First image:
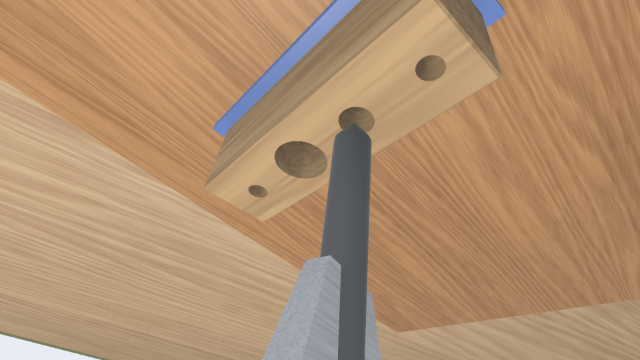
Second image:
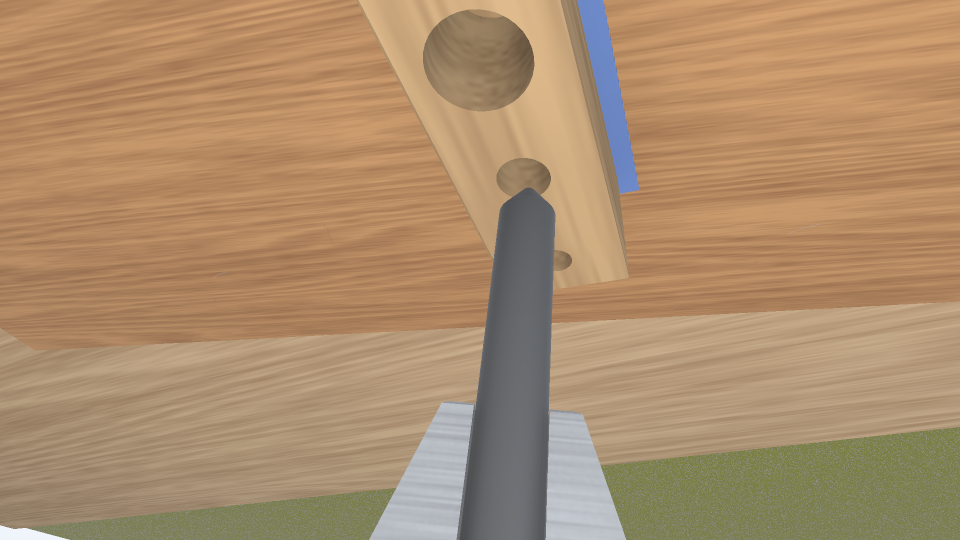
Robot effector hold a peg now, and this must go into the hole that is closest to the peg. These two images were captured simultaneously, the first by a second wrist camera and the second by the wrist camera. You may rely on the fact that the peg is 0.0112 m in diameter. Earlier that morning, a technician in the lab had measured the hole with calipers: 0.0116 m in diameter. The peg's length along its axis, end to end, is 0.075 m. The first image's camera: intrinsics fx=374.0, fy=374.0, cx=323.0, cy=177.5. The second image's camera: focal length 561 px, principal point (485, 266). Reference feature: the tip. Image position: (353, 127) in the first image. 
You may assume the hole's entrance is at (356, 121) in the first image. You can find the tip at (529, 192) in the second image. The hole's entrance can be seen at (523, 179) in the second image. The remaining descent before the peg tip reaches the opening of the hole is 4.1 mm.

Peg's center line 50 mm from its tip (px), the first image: (342, 279)
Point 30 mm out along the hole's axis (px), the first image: (349, 195)
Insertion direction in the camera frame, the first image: [0.12, -0.75, 0.65]
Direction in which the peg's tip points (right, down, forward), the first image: [0.10, -0.77, 0.63]
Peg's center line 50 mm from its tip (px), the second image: (511, 421)
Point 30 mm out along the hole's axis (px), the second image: (519, 293)
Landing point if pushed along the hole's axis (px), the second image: (529, 179)
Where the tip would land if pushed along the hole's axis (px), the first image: (354, 118)
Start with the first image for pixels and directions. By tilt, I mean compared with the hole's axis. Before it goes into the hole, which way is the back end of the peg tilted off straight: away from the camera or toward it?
The back end is tilted 2° away from the camera.
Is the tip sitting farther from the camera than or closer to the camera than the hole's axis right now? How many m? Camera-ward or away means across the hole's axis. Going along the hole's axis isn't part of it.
Closer, 0.001 m
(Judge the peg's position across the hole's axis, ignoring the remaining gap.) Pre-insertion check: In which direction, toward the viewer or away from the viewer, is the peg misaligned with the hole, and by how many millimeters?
Toward the viewer, 1 mm
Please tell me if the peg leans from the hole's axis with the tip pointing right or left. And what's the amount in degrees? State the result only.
Left, 1 degree
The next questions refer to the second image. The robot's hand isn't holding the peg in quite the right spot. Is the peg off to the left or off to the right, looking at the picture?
It's off to the right.
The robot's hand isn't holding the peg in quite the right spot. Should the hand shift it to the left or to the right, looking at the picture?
It should shift it to the left.
